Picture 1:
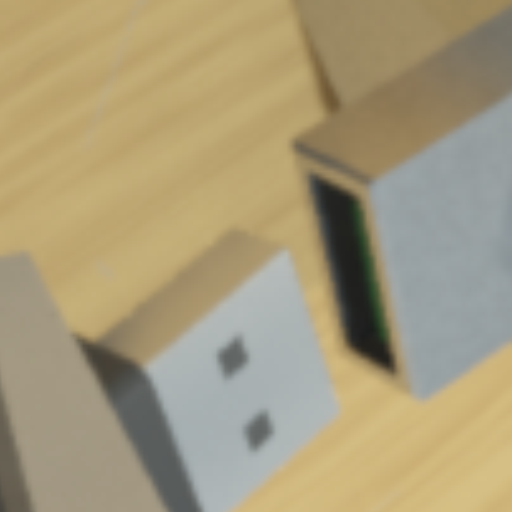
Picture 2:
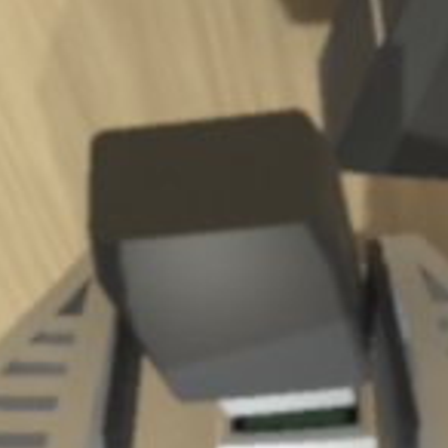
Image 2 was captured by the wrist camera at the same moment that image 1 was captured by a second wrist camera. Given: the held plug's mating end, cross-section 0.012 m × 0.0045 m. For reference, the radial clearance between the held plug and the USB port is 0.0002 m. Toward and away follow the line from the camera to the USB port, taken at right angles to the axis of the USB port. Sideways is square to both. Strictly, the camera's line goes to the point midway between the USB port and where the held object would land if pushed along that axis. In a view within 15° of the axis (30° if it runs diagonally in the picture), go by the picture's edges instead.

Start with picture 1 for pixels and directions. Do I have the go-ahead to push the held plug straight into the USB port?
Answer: Not yet. Swing the held plug's back end 7.8° up in the image and 2.1° away from the camera, pivoting on its tip. Then guide it straight in.
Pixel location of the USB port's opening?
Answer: [353, 275]
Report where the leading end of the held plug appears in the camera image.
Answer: [289, 319]
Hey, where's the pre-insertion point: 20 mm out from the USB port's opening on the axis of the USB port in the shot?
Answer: [62, 456]
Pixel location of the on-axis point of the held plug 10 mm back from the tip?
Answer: [161, 430]
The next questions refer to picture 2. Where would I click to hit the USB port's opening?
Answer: [294, 408]
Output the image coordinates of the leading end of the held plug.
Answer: [289, 388]
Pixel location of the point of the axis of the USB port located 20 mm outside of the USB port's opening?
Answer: [282, 311]
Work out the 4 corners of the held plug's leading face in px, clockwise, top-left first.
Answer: [224, 372], [352, 359], [356, 404], [226, 416]
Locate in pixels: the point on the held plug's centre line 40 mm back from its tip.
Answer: [210, 201]
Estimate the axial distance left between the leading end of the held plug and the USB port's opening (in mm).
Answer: 5 mm
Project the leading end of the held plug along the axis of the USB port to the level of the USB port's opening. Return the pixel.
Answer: [292, 408]
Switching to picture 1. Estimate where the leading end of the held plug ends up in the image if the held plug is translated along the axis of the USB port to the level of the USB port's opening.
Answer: [354, 278]
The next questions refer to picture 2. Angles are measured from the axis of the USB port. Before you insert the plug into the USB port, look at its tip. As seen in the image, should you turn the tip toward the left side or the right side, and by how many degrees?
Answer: The left side, 5.2 degrees
